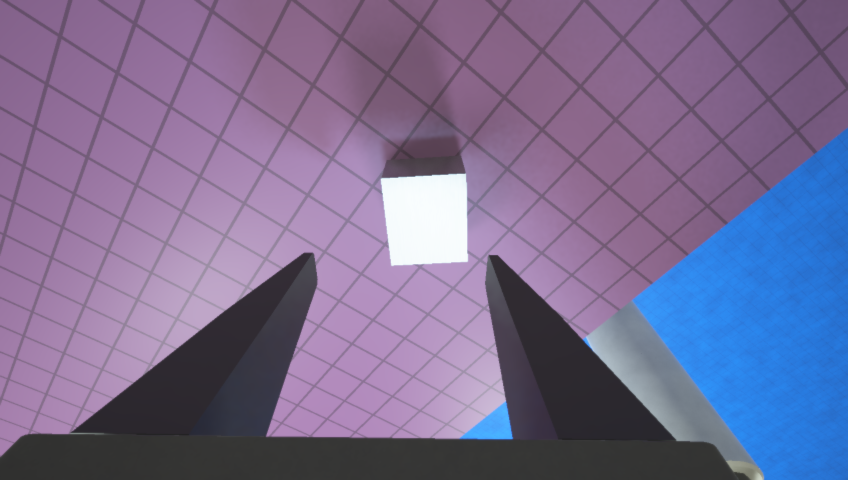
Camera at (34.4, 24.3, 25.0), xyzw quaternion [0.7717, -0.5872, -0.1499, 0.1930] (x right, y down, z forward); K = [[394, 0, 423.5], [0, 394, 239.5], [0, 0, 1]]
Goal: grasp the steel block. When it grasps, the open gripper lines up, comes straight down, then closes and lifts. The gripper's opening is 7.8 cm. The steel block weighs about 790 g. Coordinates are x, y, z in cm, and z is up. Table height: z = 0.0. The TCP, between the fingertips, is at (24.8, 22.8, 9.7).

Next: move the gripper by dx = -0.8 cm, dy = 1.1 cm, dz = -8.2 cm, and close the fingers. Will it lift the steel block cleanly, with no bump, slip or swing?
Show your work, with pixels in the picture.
Open fingertips: (327, 205) and (448, 207)
Their height above the table: 1.6 cm
Way in: a finger hits the steel block at (450, 209).
Answer: No.
